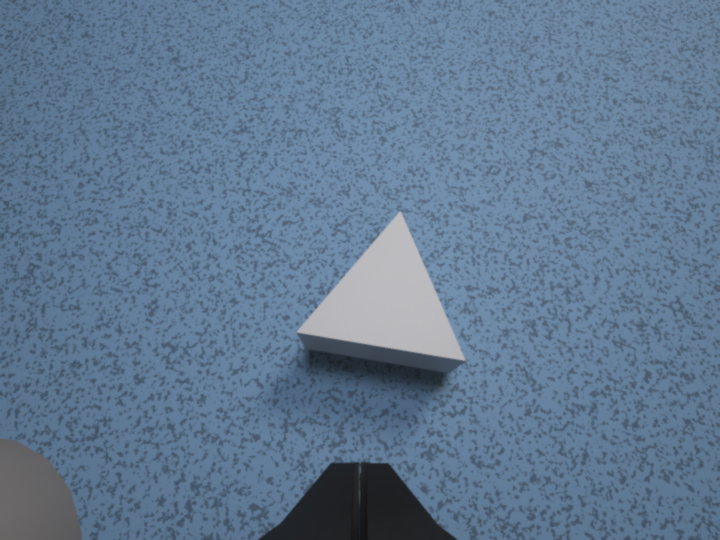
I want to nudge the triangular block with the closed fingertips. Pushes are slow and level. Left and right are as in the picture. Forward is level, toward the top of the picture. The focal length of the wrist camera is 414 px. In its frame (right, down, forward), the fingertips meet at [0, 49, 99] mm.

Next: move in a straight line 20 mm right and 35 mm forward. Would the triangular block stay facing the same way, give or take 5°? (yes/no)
no
